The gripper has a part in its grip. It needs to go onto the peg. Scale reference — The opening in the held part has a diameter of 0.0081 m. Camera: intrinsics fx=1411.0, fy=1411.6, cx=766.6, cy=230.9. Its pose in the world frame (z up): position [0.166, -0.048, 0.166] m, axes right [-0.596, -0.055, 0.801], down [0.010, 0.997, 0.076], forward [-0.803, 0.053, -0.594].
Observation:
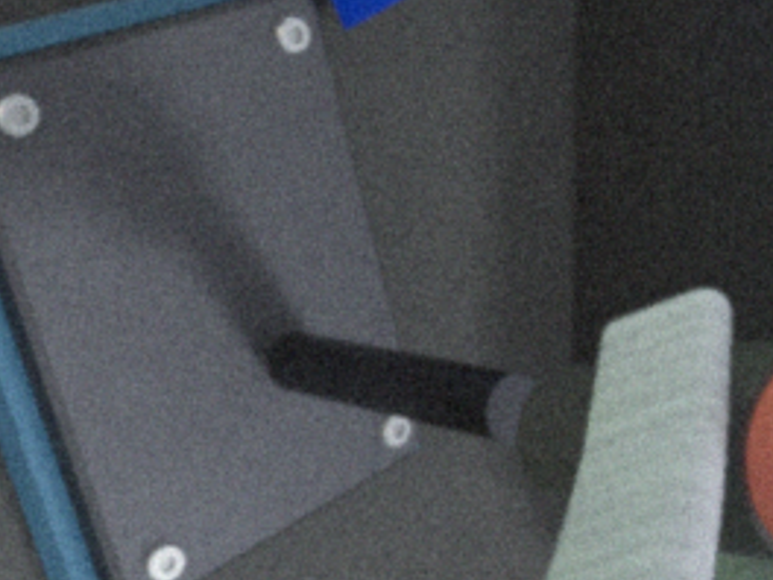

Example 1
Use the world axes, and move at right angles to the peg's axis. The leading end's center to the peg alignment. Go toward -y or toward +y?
-y
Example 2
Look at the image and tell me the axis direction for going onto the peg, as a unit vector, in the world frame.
[0.00, 0.00, -1.00]
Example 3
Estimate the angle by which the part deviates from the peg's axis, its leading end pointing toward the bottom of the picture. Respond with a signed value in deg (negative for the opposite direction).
4
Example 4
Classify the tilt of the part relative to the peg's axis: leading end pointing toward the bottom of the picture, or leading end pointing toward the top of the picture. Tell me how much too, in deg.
down, 4°
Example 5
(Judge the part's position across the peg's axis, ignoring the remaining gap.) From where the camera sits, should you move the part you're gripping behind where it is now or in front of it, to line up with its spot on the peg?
Behind
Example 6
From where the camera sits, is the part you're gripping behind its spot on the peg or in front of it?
In front
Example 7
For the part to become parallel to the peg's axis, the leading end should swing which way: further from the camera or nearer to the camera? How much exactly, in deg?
nearer, 14°
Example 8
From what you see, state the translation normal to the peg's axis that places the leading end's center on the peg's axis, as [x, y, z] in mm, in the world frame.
[-1.2, -0.8, 0.0]
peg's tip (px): [513, 408]
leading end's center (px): [574, 432]
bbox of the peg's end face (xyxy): [486, 373, 538, 443]
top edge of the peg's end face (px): [521, 373]
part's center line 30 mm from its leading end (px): [762, 448]
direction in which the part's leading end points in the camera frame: [-0.66, 0.06, 0.75]
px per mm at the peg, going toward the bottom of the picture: 9.2
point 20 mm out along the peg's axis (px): [649, 438]
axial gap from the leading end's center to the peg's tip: 10.6 mm
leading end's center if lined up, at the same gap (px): [583, 423]
